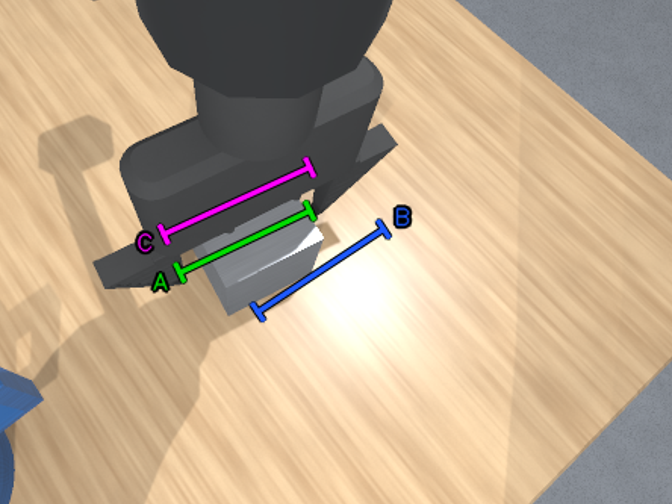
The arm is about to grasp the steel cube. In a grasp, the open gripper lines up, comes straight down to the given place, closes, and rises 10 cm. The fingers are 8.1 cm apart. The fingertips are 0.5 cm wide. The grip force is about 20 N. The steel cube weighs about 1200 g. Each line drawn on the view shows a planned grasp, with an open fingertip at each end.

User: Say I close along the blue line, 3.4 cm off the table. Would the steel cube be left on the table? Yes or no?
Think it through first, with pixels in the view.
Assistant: Open fingertips: (257, 311) and (383, 229)
Way in: clear.
Between the pads: nothing. They close 0.6 cm to the side of it.
Answer: Yes
